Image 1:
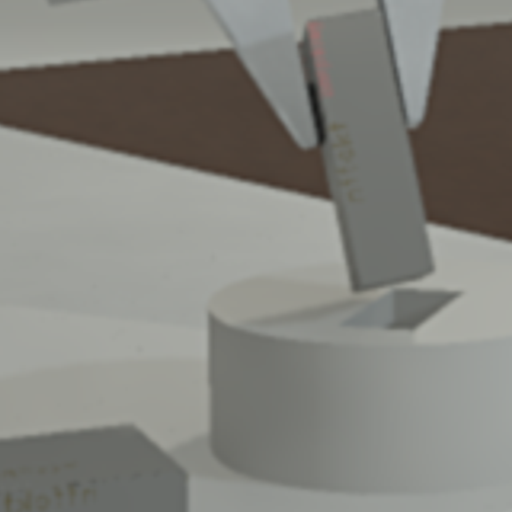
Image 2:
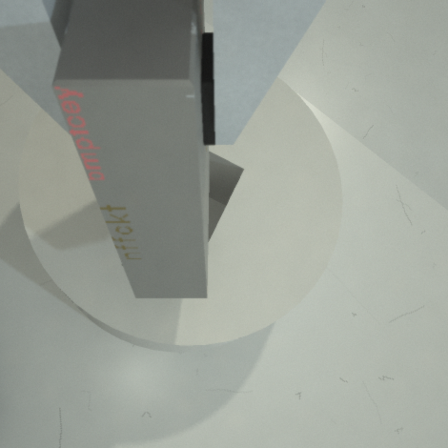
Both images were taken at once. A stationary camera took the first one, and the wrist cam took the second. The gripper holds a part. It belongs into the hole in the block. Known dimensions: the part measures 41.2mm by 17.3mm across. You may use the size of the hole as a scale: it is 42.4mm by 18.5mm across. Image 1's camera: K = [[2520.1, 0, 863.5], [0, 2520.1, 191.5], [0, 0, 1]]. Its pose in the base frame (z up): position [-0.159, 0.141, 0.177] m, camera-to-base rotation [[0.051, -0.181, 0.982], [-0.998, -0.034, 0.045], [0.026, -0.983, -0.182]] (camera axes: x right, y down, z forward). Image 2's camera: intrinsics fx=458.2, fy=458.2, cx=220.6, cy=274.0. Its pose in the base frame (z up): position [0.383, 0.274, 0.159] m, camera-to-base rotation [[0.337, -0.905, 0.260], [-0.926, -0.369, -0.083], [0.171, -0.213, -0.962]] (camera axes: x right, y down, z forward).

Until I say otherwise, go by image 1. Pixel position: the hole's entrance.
(403, 308)
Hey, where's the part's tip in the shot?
(393, 283)
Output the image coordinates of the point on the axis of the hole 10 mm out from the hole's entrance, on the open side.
(403, 267)
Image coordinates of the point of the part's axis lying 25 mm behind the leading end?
(371, 181)
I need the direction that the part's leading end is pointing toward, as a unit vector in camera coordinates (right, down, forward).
[0.21, 0.98, -0.02]
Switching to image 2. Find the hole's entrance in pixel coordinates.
(185, 214)
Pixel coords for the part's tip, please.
(175, 227)
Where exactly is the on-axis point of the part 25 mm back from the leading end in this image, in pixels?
(165, 163)
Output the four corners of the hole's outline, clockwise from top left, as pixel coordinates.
(188, 140), (244, 168), (182, 295), (120, 265)
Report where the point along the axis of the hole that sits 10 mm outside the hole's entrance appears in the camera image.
(189, 201)
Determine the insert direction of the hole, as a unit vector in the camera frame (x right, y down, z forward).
[-0.17, 0.21, 0.96]
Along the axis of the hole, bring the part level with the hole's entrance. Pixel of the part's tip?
(173, 236)
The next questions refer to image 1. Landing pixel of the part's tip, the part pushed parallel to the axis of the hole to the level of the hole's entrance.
(393, 315)
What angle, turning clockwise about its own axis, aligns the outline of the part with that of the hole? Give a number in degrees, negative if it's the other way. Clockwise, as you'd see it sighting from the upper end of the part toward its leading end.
23
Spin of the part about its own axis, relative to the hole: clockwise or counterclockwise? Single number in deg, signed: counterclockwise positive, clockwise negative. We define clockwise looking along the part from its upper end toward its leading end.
23
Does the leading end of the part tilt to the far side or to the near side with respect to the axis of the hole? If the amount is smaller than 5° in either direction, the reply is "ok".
Near side
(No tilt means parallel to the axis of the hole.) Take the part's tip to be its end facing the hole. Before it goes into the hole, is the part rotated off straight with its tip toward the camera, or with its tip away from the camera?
It's rotated with its tip toward the camera.
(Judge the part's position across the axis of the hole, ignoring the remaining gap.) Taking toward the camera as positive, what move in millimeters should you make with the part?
-7.0 mm
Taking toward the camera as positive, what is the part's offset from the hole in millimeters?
7.0 mm
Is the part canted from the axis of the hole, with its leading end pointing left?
No
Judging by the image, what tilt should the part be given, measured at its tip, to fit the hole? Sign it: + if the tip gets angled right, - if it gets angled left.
-11°
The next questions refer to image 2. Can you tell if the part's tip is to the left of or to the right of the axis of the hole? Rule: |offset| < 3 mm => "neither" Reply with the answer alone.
neither
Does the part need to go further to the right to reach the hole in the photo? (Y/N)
Y
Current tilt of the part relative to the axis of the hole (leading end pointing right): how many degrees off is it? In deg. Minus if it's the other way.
13
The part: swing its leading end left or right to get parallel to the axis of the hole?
Left
